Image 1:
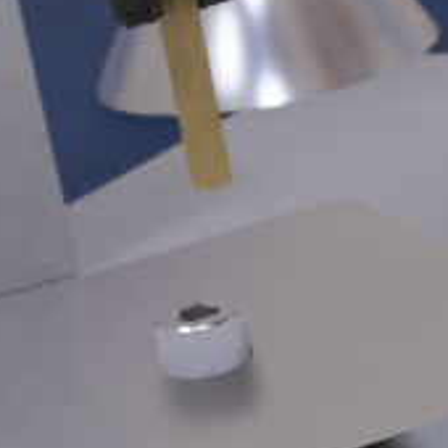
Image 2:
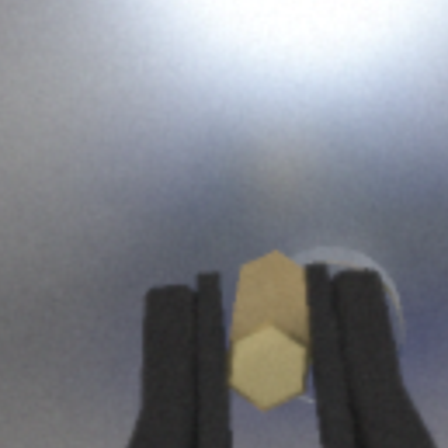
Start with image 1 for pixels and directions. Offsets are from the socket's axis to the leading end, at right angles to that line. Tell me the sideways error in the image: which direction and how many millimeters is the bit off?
Right, 6.3 mm

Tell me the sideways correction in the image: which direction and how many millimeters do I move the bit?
Left, 6.3 mm

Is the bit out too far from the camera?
No

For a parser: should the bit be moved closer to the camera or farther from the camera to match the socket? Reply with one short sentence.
It should be moved farther from the camera.
